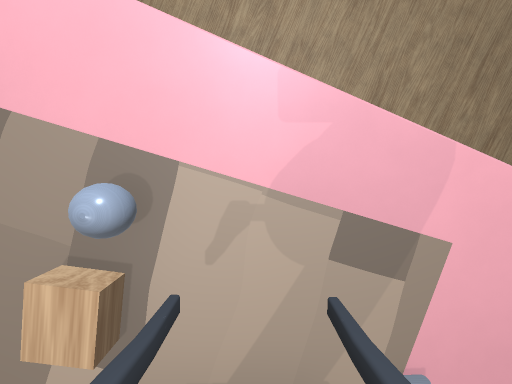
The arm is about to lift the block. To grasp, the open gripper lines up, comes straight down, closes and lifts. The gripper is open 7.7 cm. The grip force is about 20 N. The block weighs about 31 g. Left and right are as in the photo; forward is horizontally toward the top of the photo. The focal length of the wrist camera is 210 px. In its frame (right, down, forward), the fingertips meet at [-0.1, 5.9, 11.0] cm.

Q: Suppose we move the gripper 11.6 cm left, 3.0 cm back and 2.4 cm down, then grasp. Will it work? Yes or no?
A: Yes
